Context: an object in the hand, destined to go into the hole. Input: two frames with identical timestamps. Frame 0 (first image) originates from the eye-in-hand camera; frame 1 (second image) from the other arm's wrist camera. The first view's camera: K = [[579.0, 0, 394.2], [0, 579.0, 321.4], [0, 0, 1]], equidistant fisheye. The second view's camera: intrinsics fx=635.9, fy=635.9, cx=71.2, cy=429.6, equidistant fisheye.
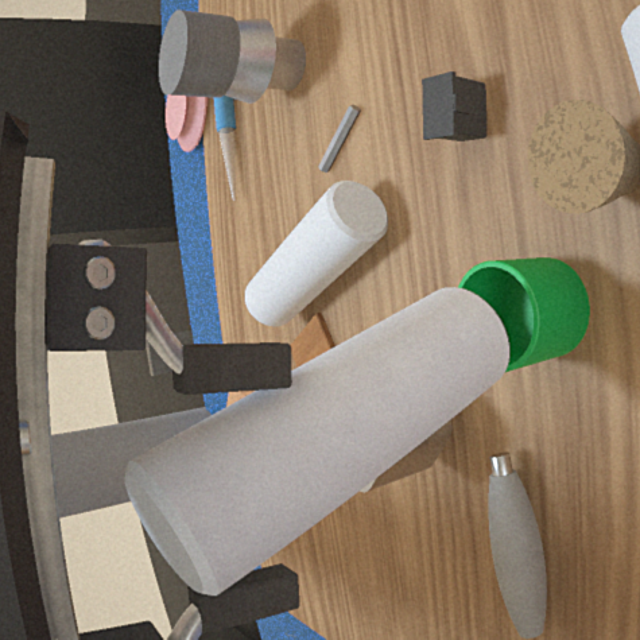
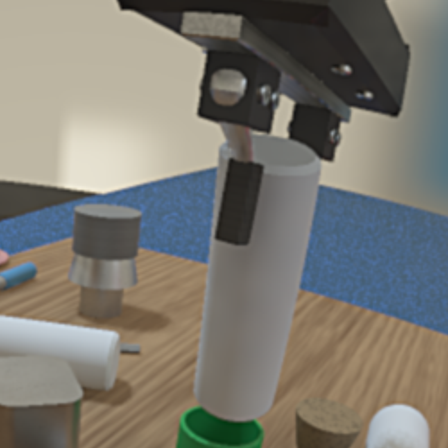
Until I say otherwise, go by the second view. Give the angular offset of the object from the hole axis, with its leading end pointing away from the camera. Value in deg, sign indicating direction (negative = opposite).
+15.7

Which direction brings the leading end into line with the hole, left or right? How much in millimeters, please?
2 mm left

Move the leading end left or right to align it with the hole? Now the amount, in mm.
2 mm left

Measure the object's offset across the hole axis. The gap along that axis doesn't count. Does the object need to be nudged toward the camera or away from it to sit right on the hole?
Away from it

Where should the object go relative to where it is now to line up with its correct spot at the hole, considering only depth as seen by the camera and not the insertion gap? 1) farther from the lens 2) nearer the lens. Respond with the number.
1

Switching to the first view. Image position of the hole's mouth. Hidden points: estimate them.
(493, 317)

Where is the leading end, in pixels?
(467, 335)

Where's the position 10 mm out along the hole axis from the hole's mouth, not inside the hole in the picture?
(470, 321)

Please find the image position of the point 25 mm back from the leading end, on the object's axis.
(408, 375)

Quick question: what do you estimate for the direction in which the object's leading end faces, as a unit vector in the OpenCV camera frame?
[0.66, -0.37, 0.65]

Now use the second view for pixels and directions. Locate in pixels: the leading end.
(233, 396)

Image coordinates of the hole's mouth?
(222, 425)

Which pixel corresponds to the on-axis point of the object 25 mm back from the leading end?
(242, 343)

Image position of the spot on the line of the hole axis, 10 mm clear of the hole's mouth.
(227, 402)

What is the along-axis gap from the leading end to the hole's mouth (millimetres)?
15

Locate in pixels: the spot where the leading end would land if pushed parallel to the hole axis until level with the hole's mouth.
(226, 431)

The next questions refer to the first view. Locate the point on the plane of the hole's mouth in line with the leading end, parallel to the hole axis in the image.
(501, 328)
